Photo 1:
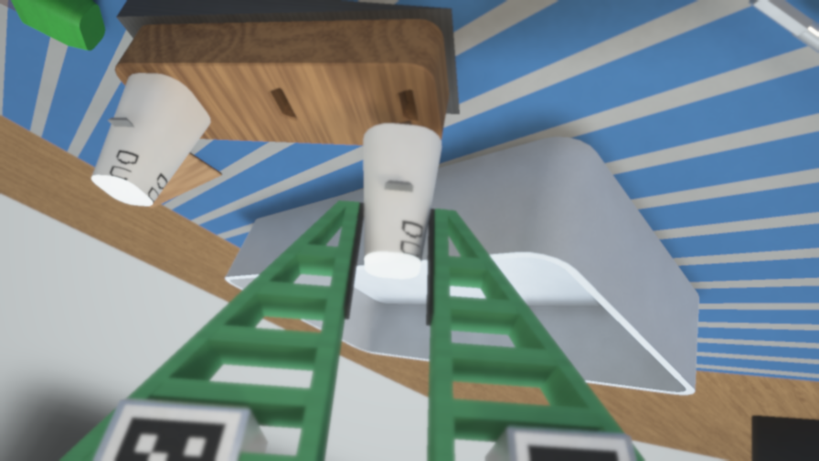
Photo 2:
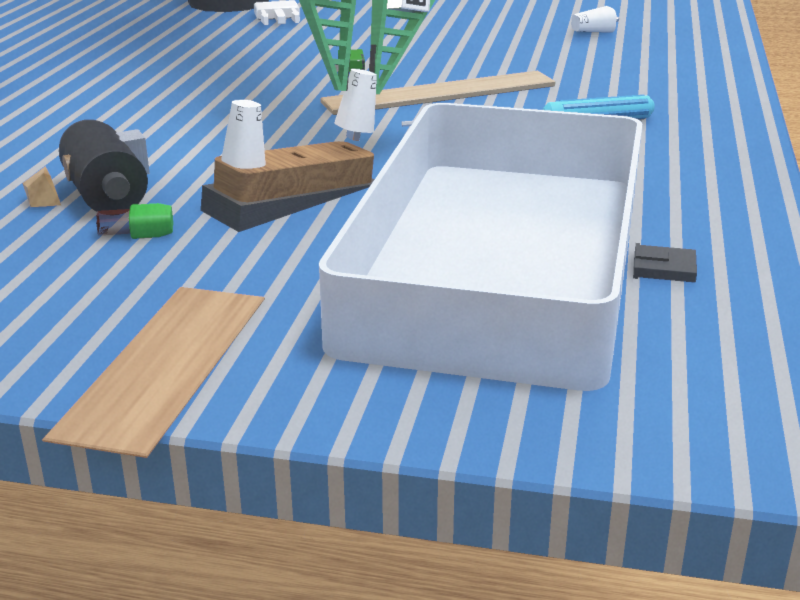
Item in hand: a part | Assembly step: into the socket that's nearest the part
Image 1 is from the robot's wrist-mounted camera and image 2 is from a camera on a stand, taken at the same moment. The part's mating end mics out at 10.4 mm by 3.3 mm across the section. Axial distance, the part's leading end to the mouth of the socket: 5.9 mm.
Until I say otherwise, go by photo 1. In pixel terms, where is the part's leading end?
(403, 134)
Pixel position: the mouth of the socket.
(407, 107)
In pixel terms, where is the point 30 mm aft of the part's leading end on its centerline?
(393, 247)
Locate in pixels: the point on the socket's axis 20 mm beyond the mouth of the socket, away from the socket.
(392, 176)
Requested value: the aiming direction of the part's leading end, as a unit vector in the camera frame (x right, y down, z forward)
[0.06, -0.88, 0.47]
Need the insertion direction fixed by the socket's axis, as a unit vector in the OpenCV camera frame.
[0.17, -0.87, 0.46]
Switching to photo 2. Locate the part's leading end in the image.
(352, 138)
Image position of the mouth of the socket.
(348, 148)
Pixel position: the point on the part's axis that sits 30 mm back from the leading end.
(362, 80)
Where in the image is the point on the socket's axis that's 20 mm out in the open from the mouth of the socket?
(351, 110)
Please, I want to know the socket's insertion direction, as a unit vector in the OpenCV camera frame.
[-0.11, 0.91, 0.39]
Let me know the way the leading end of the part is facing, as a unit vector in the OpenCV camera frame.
[-0.19, 0.93, 0.32]
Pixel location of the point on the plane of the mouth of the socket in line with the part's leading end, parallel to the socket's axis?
(351, 149)
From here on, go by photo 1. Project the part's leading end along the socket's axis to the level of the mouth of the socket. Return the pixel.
(407, 115)
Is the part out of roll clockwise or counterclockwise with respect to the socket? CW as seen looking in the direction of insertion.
Clockwise
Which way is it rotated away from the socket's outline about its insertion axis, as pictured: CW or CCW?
CW
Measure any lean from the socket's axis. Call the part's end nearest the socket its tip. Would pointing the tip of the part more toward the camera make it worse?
No
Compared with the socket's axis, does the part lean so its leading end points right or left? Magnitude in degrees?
Left, 6°
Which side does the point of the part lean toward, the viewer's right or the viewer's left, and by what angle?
The viewer's left, 6°
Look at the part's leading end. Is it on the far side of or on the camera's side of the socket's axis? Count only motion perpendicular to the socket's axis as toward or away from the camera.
Far side
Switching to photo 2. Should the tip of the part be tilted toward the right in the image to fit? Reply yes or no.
yes
